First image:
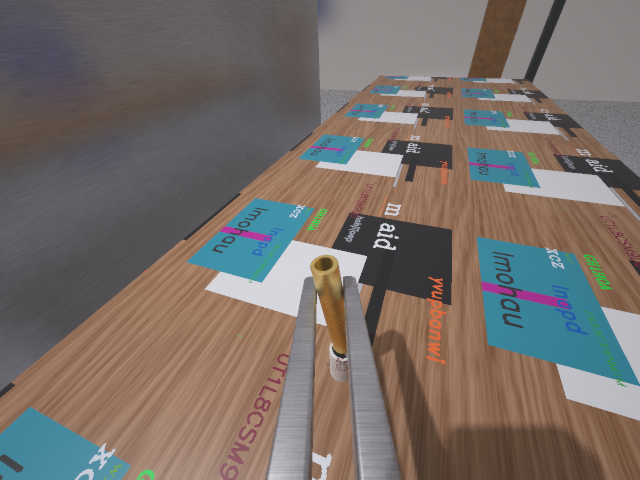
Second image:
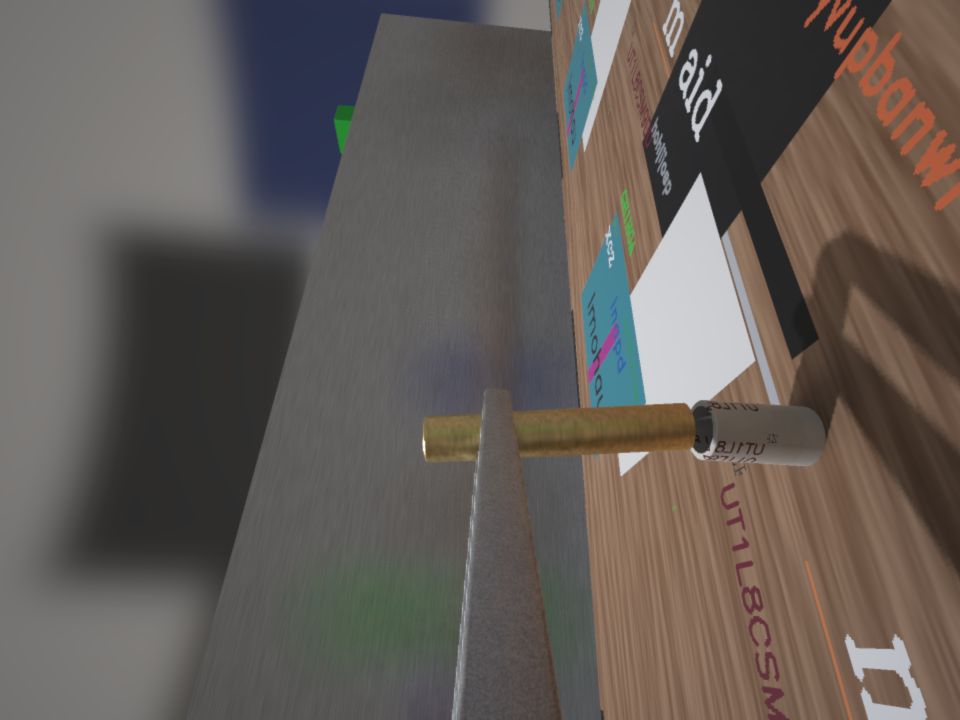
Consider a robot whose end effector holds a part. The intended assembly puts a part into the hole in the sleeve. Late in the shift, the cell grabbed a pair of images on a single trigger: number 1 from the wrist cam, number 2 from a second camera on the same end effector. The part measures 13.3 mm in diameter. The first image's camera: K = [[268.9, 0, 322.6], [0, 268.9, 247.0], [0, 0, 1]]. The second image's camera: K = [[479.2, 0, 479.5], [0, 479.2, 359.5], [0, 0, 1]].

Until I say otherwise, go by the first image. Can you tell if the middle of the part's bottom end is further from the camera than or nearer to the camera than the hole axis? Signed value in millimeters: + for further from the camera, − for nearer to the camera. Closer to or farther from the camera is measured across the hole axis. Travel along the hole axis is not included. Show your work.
The first image: tip at (342, 343), hole at (342, 348)
The second image: tip at (685, 426), hole at (700, 429)
Let g be the gap along the axis, d the offset away from the first image's camera, and s the offset to the right in the first image
s ≈ 0.1 mm
In the first image it looks 2.7 mm out along the axis: 0.49 g + 0.87 d = 2.7
In the second image it looks 3.9 mm out along the axis: 0.88 g + 0.29 d - 0.37 s = 3.9
Solving: g = 4.2 mm, d = 0.7 mm
Answer: 0.7
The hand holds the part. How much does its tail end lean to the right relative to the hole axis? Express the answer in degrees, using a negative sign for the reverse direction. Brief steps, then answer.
Tip at (342, 343)
50 mm back along its center line: (331, 295)
If it were straight, that would be at (344, 293)
The difference has a component of 12.9 px to the left
At about 1.92 px/mm, that's 12.9 / 1.92 = 6.7 mm
Its tail end leans asin(6.7 / 50) = 8° that way, so its tip points to the right
Answer: -8
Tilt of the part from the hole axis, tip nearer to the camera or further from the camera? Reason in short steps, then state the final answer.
Tip at (342, 343)
50 mm back along its center line: (331, 295)
If it were straight, that would be at (344, 293)
The difference has a component of 2.9 px nearer to the camera
At about 1.49 px/mm, that's 2.9 / 1.49 = 1.9 mm
Its tail end leans asin(1.9 / 50) = 2° that way, so its tip points further from the camera
Answer: further
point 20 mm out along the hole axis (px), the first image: (343, 331)
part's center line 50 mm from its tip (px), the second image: (509, 434)
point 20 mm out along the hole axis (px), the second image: (631, 425)
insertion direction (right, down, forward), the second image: [1.00, 0.07, 0.05]
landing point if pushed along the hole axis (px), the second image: (699, 427)
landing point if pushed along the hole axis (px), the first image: (342, 347)
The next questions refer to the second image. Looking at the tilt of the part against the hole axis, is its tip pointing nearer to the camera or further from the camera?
nearer
